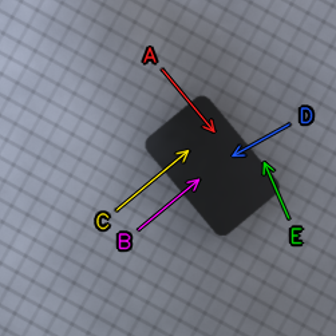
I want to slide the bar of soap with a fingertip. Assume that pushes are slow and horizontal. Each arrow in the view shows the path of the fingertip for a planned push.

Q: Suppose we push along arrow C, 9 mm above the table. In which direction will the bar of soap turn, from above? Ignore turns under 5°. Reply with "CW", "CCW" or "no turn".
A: CW
